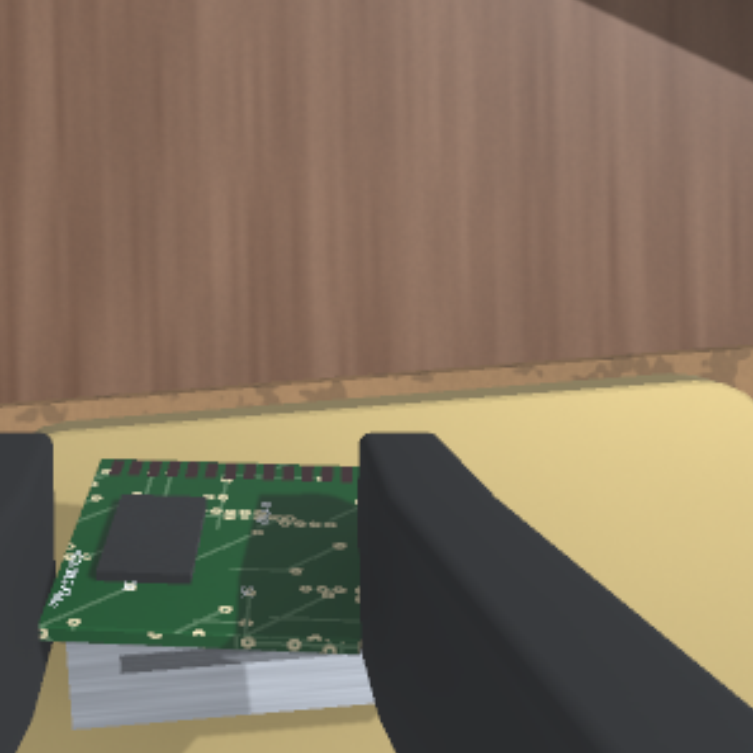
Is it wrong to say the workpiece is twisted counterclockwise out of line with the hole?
Yes
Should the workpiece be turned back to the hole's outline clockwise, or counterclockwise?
counterclockwise
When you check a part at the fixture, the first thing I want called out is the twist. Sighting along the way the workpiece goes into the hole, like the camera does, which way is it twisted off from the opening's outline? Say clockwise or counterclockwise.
clockwise
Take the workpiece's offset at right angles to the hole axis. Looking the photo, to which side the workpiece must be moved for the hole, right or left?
Right
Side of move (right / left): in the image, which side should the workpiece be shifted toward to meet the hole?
Right
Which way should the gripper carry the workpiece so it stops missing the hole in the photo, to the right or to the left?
It should carry it to the right.
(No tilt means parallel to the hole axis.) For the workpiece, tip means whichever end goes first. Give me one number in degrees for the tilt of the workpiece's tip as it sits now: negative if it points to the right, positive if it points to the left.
-7.8°
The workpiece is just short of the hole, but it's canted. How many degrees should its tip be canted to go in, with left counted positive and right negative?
+7.8°
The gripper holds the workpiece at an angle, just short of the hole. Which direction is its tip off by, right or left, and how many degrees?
Right, 7.8 degrees
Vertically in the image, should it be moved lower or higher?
Lower
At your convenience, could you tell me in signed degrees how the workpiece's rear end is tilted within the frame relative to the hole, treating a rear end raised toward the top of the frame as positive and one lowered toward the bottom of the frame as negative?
-16.3°
